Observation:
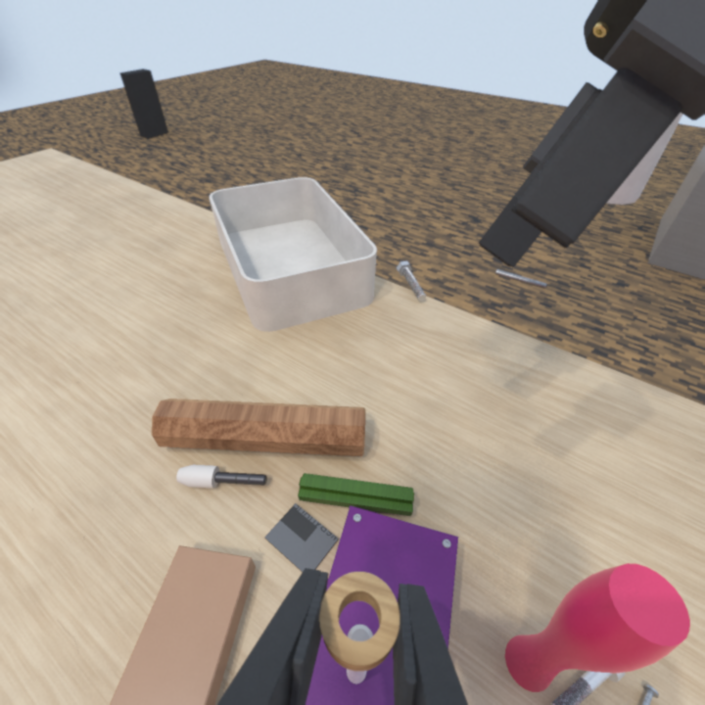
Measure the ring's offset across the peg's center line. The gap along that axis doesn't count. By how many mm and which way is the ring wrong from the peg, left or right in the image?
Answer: 1 mm left
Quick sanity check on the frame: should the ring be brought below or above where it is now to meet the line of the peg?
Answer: Below
